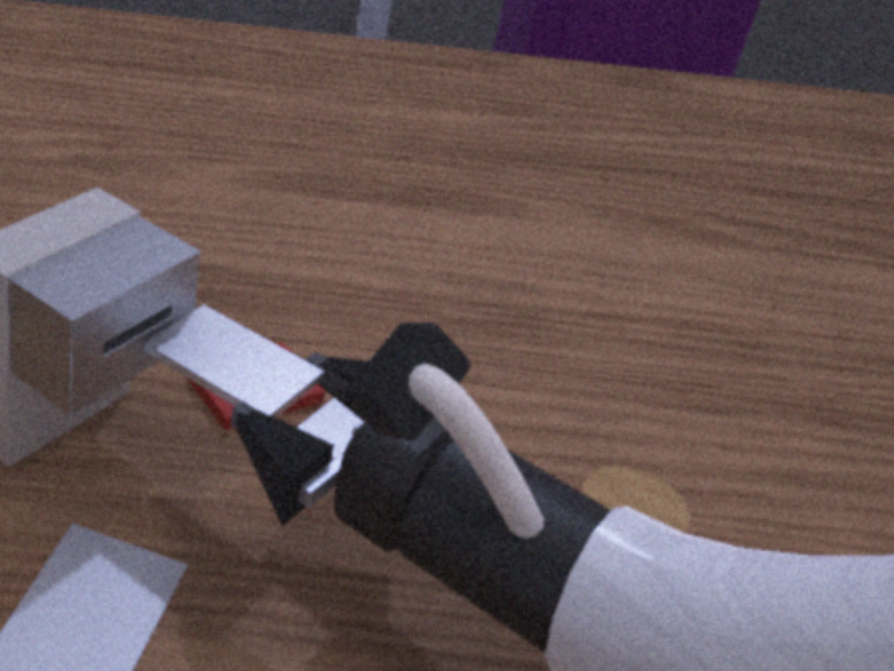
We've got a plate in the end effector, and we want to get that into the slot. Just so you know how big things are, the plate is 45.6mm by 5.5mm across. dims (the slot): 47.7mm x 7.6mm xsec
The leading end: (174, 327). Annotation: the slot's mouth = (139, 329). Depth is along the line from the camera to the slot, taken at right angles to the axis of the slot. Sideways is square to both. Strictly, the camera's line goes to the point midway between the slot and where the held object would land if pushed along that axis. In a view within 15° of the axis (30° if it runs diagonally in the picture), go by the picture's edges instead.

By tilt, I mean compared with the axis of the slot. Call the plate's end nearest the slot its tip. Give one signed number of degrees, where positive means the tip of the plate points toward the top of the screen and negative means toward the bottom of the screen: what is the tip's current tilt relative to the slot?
-1.9
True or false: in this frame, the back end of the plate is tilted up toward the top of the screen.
True
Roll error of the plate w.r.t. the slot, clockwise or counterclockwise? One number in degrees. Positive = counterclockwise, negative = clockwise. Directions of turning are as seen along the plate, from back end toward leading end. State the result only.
0.0
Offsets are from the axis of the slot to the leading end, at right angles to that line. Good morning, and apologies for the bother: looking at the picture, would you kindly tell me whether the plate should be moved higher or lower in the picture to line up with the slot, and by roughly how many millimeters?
Lower, by 10 mm
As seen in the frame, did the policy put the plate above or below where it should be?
Above
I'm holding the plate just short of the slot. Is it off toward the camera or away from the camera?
It's off away from the camera.
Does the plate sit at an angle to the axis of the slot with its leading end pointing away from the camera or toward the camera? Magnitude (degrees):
Toward, 2.1°
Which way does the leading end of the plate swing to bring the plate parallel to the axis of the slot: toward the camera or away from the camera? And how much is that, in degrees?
Away, 2.1°
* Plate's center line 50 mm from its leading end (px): (252, 372)
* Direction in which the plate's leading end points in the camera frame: [-0.76, -0.39, 0.51]
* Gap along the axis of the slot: 1 mm
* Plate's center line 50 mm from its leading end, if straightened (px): (249, 374)
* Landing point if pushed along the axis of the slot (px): (172, 326)
